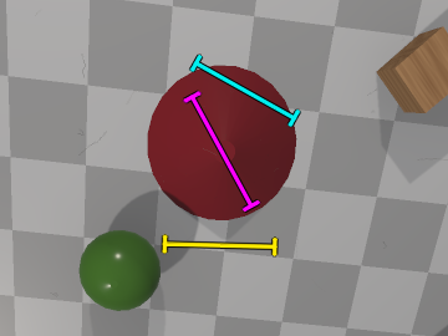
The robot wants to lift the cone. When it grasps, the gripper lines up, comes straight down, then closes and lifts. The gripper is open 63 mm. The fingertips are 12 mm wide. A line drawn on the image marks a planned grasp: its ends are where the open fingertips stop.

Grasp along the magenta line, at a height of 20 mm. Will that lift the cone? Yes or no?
No
